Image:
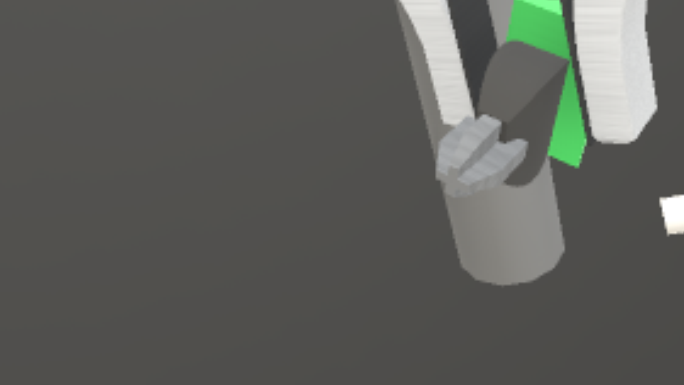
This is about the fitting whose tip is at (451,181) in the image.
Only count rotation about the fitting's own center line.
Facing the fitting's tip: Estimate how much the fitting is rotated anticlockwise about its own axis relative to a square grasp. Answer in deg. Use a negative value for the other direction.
-21
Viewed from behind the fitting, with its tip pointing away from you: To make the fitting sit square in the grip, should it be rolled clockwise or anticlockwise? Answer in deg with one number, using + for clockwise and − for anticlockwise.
21
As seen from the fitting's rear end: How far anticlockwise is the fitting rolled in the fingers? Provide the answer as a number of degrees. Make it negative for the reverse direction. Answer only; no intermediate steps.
21
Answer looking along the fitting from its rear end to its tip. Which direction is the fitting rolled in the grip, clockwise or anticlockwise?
anticlockwise
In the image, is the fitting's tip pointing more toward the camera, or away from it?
toward
